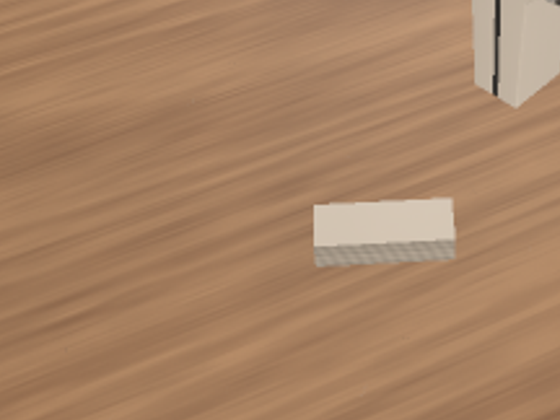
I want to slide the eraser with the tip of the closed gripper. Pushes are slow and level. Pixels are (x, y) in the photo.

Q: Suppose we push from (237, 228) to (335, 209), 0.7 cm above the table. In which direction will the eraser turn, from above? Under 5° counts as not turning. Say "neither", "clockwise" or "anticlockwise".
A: clockwise
